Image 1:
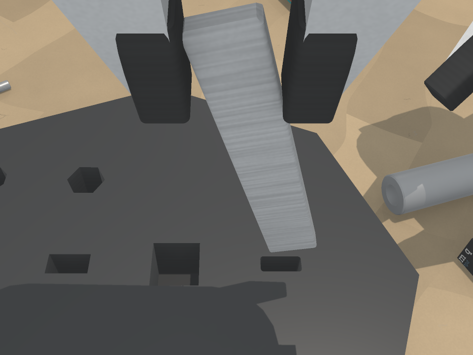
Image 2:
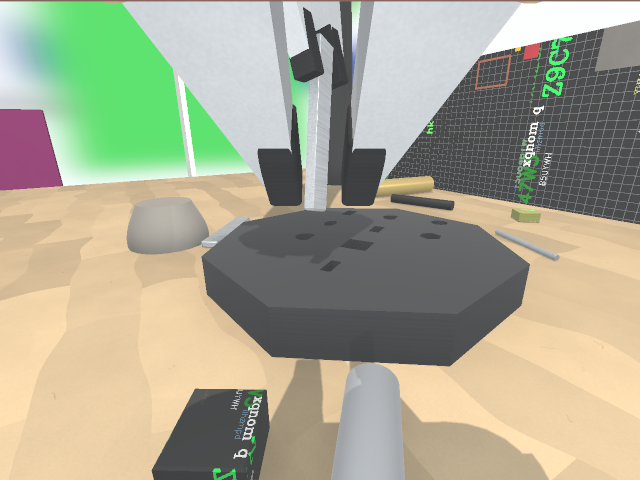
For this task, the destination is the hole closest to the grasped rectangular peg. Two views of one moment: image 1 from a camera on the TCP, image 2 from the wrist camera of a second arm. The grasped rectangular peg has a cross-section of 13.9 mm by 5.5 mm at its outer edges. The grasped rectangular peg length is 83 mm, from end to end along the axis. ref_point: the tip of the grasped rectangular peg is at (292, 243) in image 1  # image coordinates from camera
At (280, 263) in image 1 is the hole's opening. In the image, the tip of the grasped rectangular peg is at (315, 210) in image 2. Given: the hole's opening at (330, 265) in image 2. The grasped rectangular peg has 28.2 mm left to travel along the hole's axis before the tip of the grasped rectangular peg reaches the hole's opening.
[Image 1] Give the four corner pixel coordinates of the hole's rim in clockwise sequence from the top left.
(260, 256), (300, 256), (302, 271), (260, 271)

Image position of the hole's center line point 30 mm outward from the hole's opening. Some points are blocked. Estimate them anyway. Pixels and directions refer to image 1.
(291, 215)

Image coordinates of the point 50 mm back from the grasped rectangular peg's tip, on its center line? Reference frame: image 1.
(259, 141)

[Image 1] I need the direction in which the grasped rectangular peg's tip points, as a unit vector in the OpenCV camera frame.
[0.23, 0.54, 0.81]

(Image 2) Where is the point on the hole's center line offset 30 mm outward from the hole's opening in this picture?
(330, 209)

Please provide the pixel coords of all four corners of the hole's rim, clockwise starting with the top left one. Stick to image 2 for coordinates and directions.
(319, 269), (331, 260), (341, 262), (329, 272)

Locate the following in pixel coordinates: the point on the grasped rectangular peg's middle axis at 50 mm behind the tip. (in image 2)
(319, 109)

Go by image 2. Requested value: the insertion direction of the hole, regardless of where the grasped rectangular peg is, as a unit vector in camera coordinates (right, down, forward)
[0.01, 0.95, 0.32]

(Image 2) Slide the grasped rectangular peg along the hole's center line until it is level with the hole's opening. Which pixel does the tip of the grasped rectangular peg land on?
(316, 262)

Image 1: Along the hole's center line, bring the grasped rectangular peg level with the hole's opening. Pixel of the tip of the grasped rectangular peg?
(282, 286)

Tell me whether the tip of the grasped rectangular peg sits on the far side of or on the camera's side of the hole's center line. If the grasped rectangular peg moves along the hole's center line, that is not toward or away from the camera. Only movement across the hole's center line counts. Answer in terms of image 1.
camera's side

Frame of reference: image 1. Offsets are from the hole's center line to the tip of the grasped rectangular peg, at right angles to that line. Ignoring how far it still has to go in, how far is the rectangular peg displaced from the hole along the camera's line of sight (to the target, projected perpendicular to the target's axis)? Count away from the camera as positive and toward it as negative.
-8.4 mm

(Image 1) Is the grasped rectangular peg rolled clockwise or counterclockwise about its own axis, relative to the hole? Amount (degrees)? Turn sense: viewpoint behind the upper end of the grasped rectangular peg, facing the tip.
clockwise, 1°

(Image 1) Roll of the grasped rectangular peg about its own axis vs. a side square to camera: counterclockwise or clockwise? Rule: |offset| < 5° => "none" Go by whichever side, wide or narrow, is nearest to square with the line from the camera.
clockwise

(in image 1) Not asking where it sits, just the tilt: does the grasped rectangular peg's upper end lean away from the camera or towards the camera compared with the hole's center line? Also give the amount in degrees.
towards, 9°

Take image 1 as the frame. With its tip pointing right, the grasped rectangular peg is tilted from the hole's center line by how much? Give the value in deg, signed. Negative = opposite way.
14

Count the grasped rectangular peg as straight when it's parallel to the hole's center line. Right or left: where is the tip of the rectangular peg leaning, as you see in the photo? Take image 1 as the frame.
right

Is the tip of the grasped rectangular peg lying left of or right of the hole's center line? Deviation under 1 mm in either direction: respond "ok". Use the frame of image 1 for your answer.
right

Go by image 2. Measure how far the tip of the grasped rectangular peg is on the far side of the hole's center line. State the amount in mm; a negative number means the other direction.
4.1

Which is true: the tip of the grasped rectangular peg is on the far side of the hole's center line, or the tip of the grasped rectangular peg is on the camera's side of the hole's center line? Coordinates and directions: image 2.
far side
